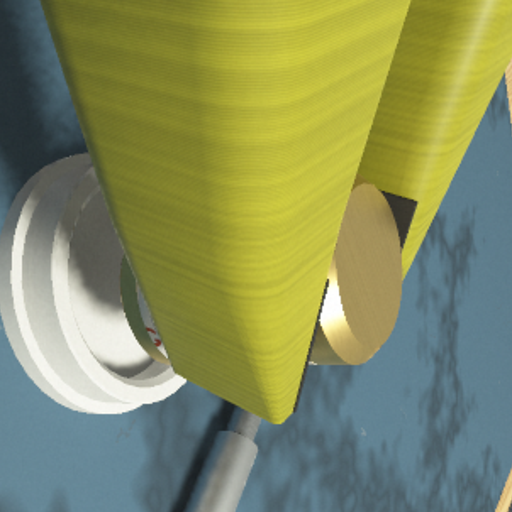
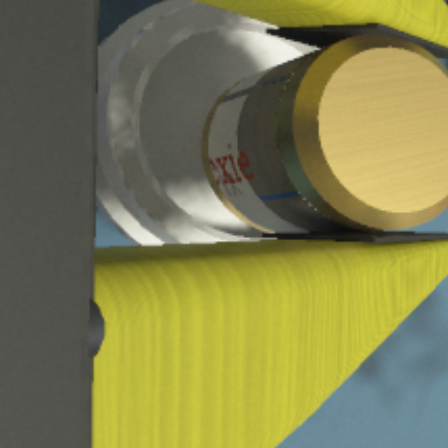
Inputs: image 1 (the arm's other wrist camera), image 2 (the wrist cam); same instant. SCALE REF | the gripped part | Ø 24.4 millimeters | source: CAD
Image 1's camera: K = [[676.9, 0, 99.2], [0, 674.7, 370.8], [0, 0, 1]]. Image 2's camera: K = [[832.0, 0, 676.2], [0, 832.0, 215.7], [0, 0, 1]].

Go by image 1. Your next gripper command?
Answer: Move the gripped part 4.1 mm further from the camera. Then push it straight in.
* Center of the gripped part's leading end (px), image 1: (163, 288)
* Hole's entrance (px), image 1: (145, 281)
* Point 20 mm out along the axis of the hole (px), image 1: (248, 268)
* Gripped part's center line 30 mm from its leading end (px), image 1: (348, 269)
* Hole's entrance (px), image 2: (265, 130)
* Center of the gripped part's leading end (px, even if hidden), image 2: (285, 154)
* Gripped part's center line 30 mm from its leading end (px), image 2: (387, 132)
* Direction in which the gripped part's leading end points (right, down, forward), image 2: [-0.74, 0.04, 0.67]
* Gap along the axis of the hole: 6.9 mm
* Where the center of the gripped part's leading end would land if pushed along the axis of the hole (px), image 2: (266, 158)
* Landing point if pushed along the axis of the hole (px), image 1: (130, 291)
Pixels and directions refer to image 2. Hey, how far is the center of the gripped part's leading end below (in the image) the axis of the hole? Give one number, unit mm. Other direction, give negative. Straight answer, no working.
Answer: 4.2
